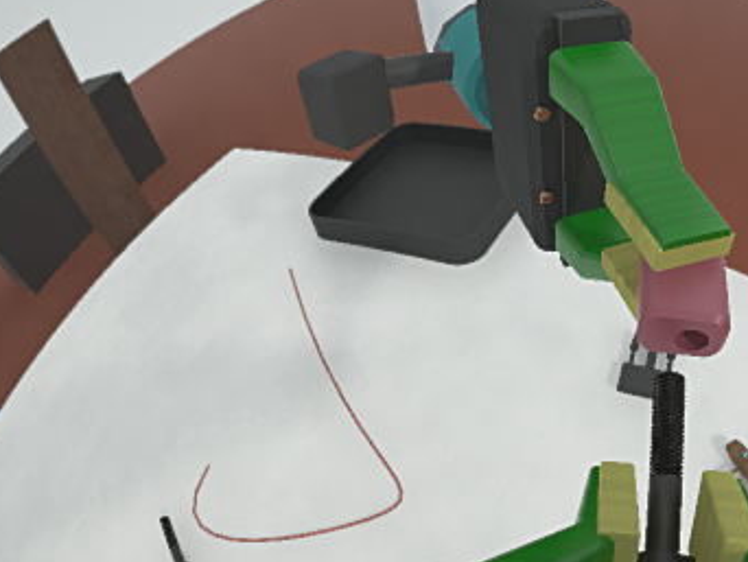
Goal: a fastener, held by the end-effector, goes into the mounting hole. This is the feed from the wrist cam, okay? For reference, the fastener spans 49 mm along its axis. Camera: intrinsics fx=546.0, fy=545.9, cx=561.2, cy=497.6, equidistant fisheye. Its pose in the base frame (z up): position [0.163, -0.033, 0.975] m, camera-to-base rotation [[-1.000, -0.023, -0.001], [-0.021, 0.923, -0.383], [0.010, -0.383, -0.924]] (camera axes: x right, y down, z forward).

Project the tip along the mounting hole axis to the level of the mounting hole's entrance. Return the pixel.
[669, 354]
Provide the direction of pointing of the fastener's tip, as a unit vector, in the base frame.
[-0.08, -0.99, 0.14]
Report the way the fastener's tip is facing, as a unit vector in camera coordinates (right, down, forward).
[0.10, -0.96, 0.25]
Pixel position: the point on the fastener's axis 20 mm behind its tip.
[666, 455]
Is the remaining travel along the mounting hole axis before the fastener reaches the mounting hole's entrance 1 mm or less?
no
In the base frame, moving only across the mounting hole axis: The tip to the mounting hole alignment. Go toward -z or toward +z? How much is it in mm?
7 mm +z
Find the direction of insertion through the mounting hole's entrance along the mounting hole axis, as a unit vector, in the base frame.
[-0.08, -1.00, 0.05]
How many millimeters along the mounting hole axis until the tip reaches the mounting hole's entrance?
7 mm
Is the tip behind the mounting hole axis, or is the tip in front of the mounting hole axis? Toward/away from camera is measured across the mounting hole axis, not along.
behind
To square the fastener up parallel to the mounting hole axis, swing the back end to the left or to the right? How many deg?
1° right
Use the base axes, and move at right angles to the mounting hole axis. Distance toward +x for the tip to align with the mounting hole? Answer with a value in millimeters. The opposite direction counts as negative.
-4
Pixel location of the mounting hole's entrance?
[691, 340]
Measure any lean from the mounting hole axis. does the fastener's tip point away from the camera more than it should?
no
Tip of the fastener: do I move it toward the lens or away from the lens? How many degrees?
Away from the lens, 5°
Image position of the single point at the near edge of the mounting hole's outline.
[691, 329]
